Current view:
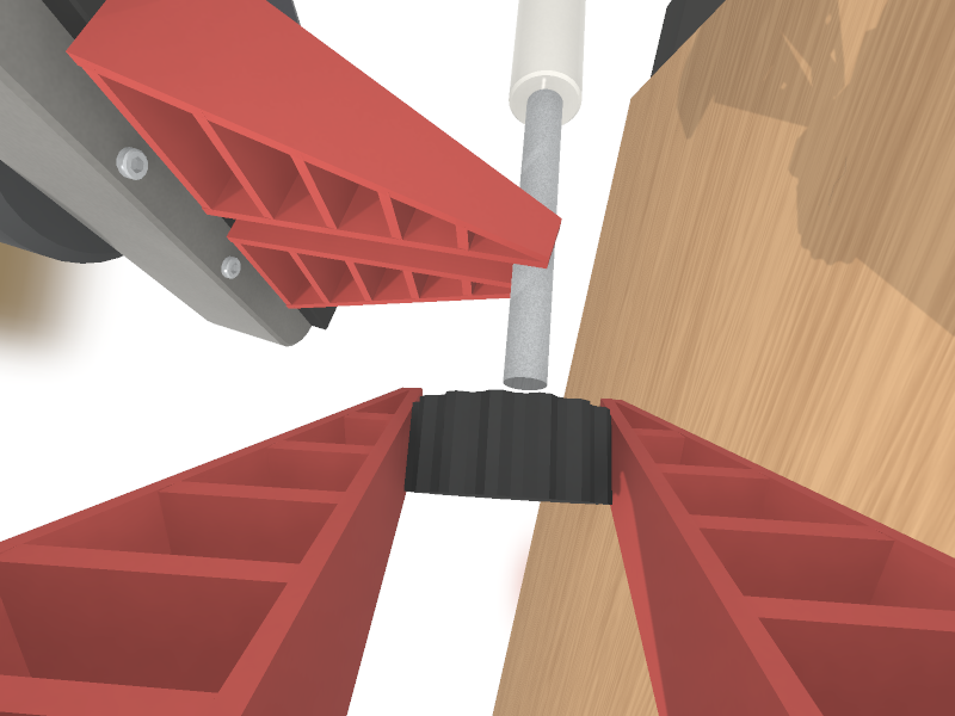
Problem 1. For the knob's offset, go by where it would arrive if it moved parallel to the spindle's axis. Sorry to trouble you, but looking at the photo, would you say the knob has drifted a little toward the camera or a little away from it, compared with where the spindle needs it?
toward
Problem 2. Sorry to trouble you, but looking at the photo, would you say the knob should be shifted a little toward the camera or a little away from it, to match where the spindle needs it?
away
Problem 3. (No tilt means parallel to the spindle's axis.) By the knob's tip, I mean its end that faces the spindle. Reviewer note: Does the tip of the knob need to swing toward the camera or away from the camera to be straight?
The tip needs to swing 3.5° away from the camera.
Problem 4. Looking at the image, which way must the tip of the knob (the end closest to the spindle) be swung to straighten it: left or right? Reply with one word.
right
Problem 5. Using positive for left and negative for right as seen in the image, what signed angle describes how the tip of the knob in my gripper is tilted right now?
1.8°
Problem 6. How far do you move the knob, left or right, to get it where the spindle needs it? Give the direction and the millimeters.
2.0 mm right
